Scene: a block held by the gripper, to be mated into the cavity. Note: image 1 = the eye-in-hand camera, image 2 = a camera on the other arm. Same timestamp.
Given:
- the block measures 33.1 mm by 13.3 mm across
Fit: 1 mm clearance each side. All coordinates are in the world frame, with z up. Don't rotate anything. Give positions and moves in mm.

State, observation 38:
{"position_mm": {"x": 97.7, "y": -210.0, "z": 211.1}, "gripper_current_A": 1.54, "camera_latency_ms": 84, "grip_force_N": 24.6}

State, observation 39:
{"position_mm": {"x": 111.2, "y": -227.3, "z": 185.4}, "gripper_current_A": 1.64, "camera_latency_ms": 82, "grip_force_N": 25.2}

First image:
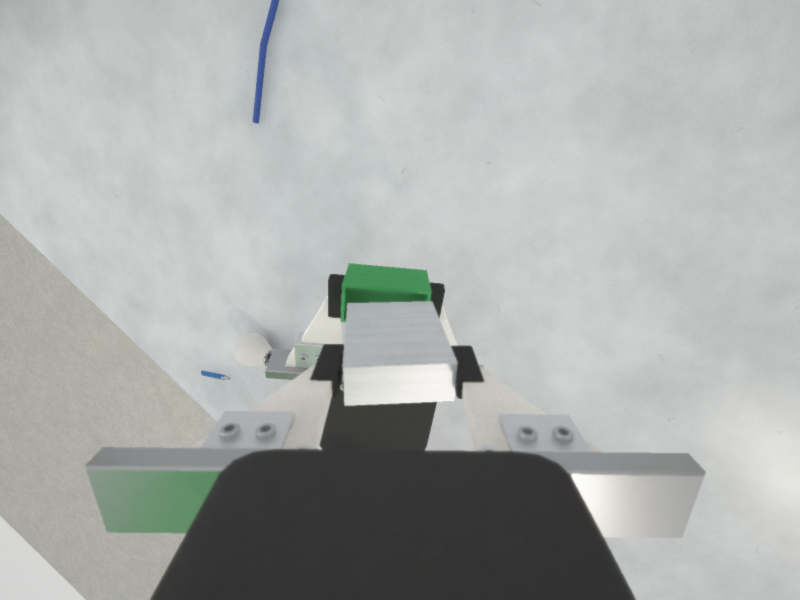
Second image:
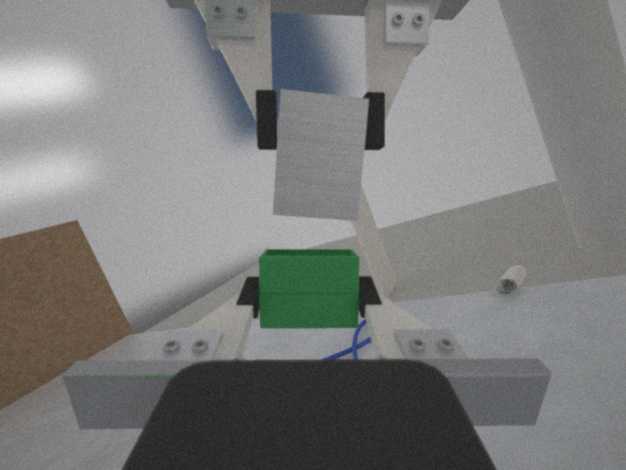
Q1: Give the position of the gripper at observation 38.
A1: {"x": 97.7, "y": -210.0, "z": 211.1}
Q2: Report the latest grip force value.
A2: 25.2 N
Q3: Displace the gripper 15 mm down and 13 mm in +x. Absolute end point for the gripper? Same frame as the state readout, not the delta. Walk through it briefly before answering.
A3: Now at {"x": 111.2, "y": -227.3, "z": 185.4}
Move by {"x": 13.0, "y": 0.0, "z": -15.0}
x: 111.2 + 13.0 = 124.2
y: -227.3 + 0.0 = -227.3
z: 185.4 - 15.0 = 170.4
Final answer: {"x": 124.2, "y": -227.3, "z": 170.4}
